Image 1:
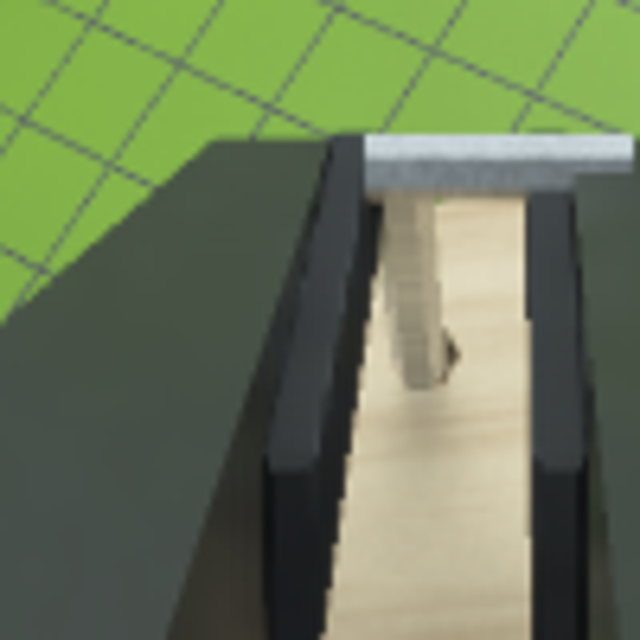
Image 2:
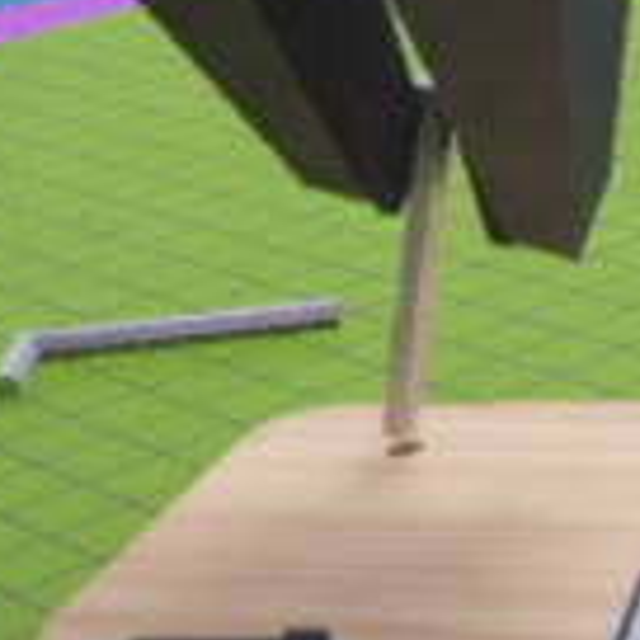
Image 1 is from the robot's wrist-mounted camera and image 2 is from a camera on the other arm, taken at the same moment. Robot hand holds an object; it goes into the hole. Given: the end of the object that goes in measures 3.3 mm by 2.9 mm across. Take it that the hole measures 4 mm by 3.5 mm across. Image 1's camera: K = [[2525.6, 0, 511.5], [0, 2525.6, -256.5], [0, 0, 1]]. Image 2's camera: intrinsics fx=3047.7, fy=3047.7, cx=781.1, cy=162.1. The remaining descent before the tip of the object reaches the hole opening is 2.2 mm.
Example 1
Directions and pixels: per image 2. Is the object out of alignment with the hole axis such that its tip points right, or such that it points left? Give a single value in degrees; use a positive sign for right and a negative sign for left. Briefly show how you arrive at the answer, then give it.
Tip at [397, 431]
30 mm back along its center line: [434, 129]
If it were straight, that would be at [349, 108]
The difference has a component of 80.2 px right
At about 11.77 px/mm, that's 80.2 / 11.77 = 6.8 mm
Its top leans asin(6.8 / 30) = 13° that way, so its tip points left
Answer: -13
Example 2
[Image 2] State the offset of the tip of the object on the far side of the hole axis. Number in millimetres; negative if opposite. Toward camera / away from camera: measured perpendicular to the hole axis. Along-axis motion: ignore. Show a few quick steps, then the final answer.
Image 2: tip at [397, 431], hole at [404, 447]
Image 1: tip at [419, 367], hole at [428, 358]
Let g be the gap along the axis, d the offset away from image 2's camera, and s the offset to the right in image 2
s ≈ -0.4 mm
In image 2 it looks 1.5 mm out along the axis: 0.93 g + 0.36 d = 1.5
In image 1 it looks -0.1 mm out along the axis: 0.48 g + 0.85 d - 0.22 s = -0.1
Solving: g = 2.2 mm, d = -1.4 mm
Answer: -1.4
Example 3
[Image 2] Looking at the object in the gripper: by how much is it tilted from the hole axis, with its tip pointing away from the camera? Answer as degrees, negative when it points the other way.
11
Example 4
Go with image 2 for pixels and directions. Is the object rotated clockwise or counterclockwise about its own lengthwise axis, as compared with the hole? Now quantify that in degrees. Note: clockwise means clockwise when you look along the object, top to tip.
Can't tell exactly from this view: somewhere between 20 degrees clockwise and 12 degrees counterclockwise. I'd look again from closer, or from another side.
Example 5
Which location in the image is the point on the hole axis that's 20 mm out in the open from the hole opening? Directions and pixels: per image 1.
[317, 229]
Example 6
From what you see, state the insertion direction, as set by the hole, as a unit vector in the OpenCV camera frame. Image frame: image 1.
[0.29, 0.56, 0.78]
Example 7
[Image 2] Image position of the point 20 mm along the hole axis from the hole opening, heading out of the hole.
[373, 236]
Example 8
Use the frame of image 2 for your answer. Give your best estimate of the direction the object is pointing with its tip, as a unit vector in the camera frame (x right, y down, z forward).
[-0.16, 0.89, 0.43]
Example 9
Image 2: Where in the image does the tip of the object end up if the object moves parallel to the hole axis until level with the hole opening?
[401, 453]
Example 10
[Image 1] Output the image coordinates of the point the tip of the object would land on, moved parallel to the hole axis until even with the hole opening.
[430, 380]
